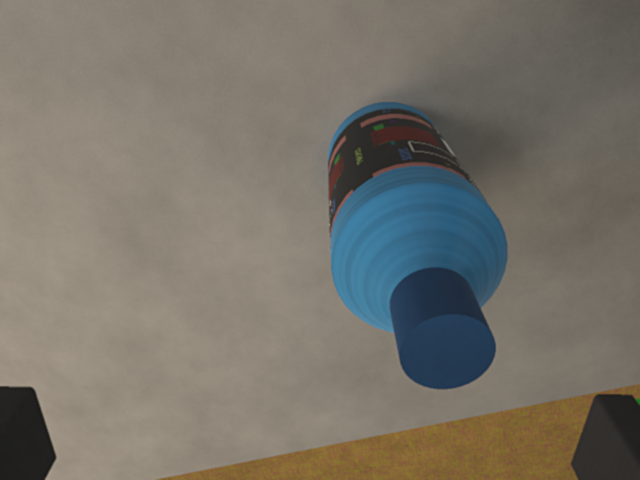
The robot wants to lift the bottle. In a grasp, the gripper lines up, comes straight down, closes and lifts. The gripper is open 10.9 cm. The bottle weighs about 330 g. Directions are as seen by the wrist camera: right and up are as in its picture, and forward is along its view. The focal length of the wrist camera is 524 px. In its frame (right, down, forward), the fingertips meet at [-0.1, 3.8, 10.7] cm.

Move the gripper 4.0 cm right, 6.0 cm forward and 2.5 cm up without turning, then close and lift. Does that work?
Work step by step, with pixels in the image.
Open fingertips: [272, 280] and [614, 285]
Their height above the table: 14.8 cm
Way in: clear.
The fingers overlap it by 2.2 cm from their tips.
Width at the pads: 2.7 cm
Once gripped, the pads press on it about 10° from head-on.
Weight: about 330 g
Center of mass: [401, 209], 0.9 cm horizontally from the middle of where it's gripped
The pads can hold that.
Answer: Yes.

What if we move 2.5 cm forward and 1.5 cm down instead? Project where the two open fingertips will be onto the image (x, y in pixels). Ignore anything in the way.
[98, 450] and [531, 455]

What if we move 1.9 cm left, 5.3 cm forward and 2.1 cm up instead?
[73, 292] and [431, 297]

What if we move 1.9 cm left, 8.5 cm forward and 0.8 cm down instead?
[115, 363] and [412, 367]
